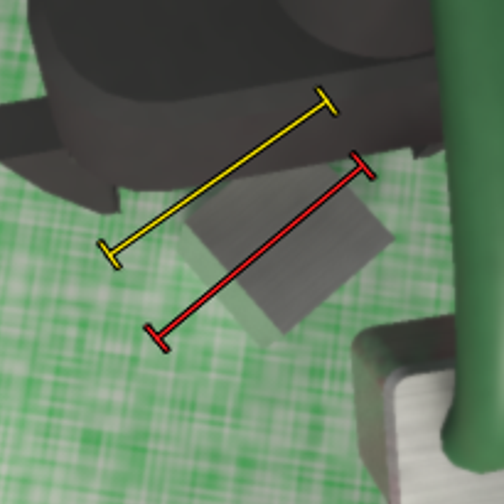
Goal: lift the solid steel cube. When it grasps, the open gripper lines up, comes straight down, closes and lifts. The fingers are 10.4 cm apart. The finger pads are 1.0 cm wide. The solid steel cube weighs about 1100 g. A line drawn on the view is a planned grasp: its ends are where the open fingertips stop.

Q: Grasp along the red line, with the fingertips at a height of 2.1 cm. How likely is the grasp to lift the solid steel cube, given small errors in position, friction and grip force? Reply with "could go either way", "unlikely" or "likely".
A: likely
